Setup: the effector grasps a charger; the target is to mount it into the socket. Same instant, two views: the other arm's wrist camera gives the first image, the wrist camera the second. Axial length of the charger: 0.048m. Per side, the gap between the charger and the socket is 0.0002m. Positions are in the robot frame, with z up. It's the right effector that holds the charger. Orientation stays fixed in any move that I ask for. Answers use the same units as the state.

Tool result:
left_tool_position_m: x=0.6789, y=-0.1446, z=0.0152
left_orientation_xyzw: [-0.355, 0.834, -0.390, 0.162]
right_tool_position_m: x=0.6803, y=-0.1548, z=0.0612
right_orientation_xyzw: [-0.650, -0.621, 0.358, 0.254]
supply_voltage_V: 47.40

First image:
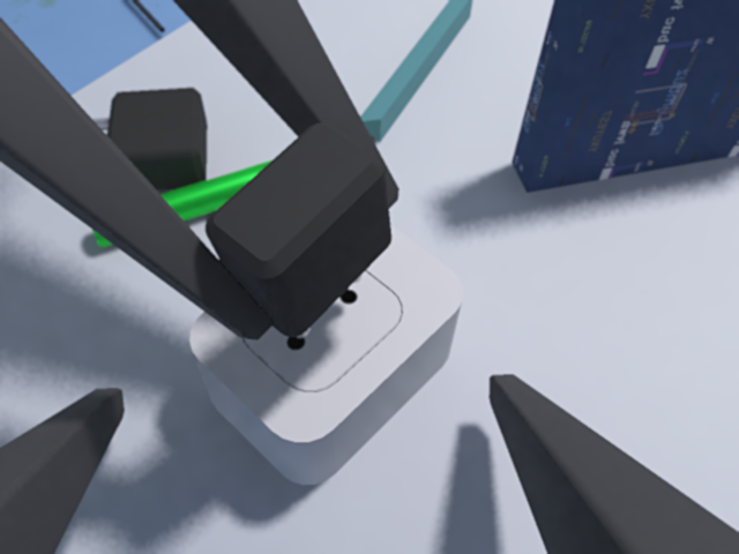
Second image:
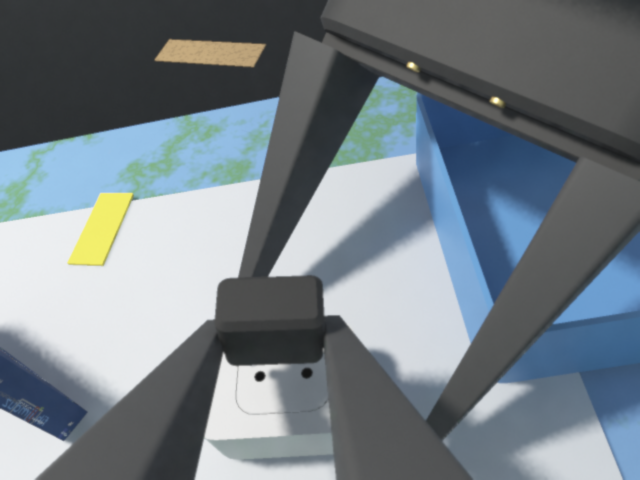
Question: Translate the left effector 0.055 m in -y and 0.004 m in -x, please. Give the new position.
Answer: x=0.6749, y=-0.1996, z=0.0152
